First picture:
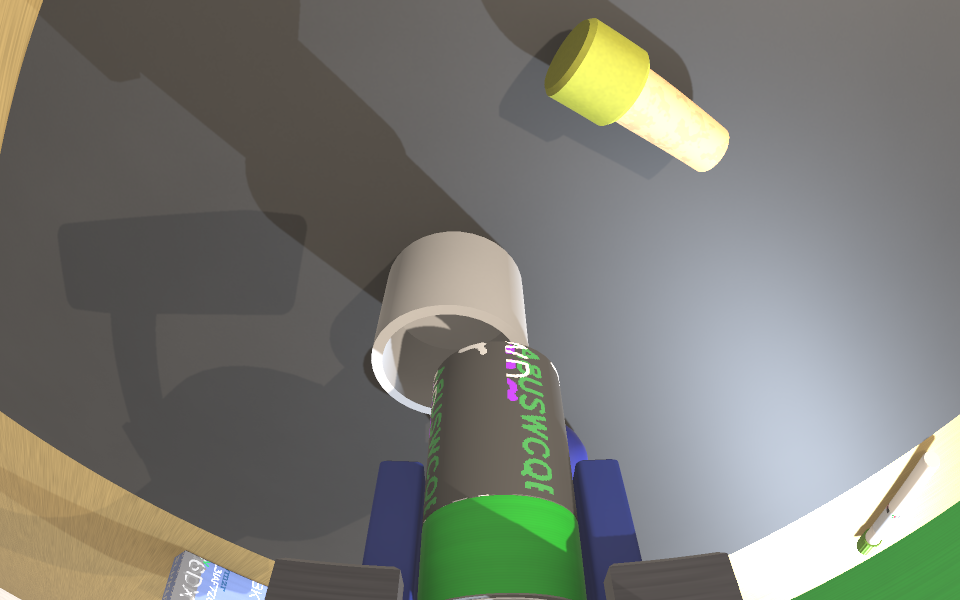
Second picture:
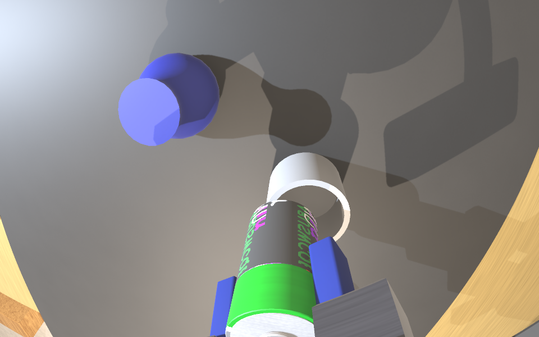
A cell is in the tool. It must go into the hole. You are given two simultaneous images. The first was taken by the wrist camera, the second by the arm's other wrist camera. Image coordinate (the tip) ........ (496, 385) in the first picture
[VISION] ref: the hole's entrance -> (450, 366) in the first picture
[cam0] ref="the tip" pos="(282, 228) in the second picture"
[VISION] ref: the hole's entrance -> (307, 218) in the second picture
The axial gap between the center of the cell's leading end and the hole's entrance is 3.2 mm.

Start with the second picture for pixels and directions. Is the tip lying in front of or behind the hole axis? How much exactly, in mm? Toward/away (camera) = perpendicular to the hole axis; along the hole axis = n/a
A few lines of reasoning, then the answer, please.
The second picture: tip at (282, 228), hole at (307, 218)
The first picture: tip at (496, 385), hole at (450, 366)
Let g be the gap along the axis, d the offset away from the second picture's camera, and s the offset to the right in the second picture
s ≈ -9.5 mm
In the second picture it looks 3.3 mm out along the axis: 0.56 g + 0.83 d + 0.06 s = 3.3
In the first picture it looks 3.4 mm out along the axis: 0.71 g - 0.64 d - 0.29 s = 3.4
Solving: g = 3.2 mm, d = 2.5 mm
Answer: Behind, 2.5 mm
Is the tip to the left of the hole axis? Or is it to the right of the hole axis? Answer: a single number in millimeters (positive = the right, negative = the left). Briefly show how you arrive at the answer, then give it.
Tip at (282, 228), hole at (307, 218)
Gap along the axis ≈ 3.2 mm
Pushed straight in, it lands at (283, 223)
Its miss has a component of 24.6 px to the left
Scale that way ≈ 2.58 px/mm
Offset = 24.6 / 2.58 = 9.5 mm
Answer: -9.5
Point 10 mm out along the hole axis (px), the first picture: (448, 403)
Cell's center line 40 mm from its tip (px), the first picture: (501, 566)
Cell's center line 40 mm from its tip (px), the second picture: (277, 311)
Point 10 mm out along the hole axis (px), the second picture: (308, 233)
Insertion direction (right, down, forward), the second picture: [0.07, -0.41, 0.91]
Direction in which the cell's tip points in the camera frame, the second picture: [0.07, -0.41, 0.91]
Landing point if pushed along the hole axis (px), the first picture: (496, 374)
